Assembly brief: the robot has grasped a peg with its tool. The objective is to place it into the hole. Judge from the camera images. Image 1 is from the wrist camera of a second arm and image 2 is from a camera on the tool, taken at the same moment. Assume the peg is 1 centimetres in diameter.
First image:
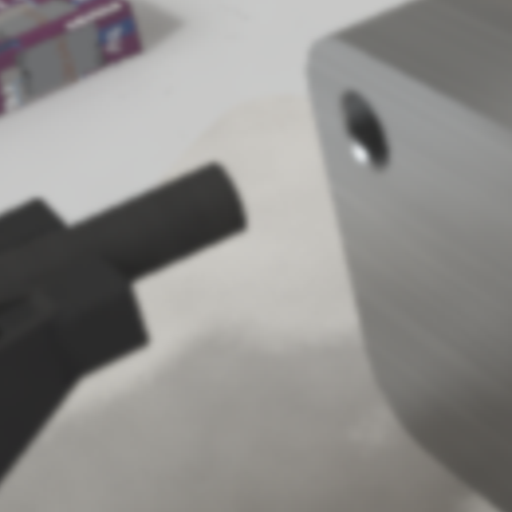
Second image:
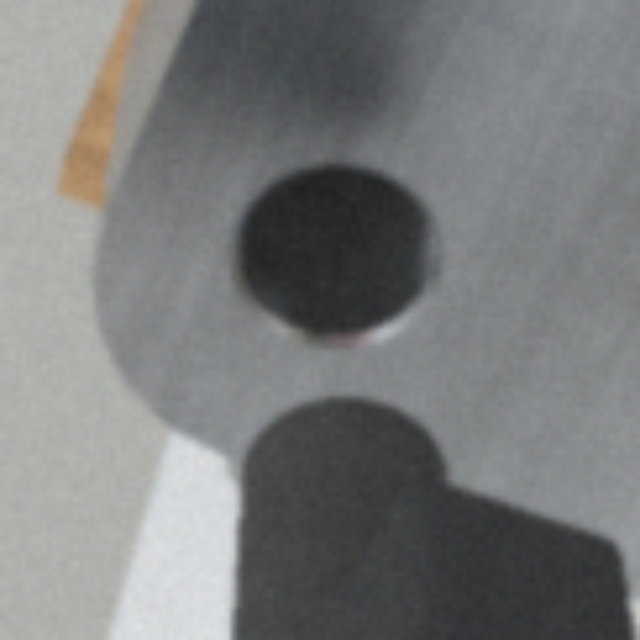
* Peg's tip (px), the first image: (228, 196)
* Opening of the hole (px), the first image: (364, 131)
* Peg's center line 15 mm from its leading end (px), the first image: (123, 244)
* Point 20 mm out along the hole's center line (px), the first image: (233, 191)
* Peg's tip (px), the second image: (344, 484)
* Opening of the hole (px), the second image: (336, 256)
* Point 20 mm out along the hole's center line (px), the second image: (339, 475)
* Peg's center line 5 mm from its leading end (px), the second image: (344, 551)
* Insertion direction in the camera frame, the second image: [0.00, -0.40, 0.92]
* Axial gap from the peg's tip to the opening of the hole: 20.9 mm
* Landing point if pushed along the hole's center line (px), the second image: (340, 254)
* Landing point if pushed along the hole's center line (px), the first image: (365, 133)

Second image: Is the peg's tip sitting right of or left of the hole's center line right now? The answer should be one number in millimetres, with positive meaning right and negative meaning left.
0.2

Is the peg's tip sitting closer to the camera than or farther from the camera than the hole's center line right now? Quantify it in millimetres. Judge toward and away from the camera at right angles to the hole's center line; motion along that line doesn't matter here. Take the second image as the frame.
Closer, 0.1 mm

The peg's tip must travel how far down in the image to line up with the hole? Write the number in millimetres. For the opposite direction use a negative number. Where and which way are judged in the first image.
-0.3

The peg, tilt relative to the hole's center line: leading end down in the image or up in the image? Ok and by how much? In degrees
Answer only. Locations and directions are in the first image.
0°
